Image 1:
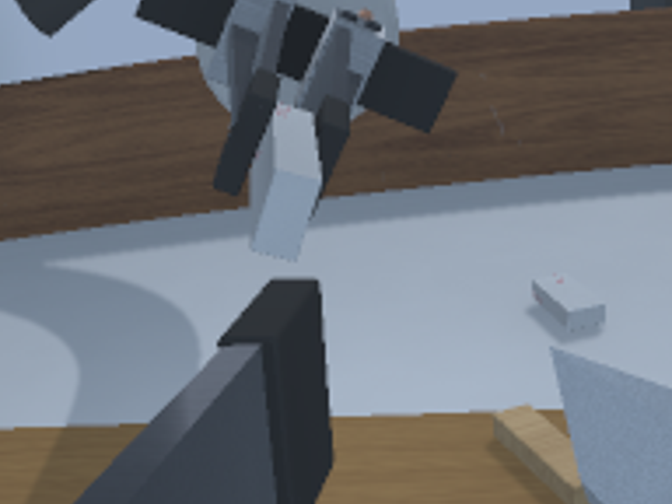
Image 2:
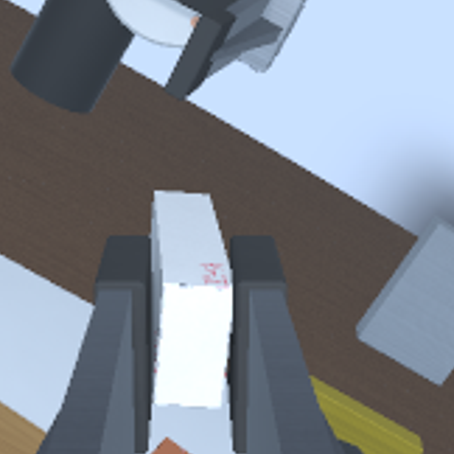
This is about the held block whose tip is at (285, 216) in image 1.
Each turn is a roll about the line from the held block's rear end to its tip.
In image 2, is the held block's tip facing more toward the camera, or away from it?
away
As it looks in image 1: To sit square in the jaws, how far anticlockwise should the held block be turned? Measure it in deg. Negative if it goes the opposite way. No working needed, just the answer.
-5
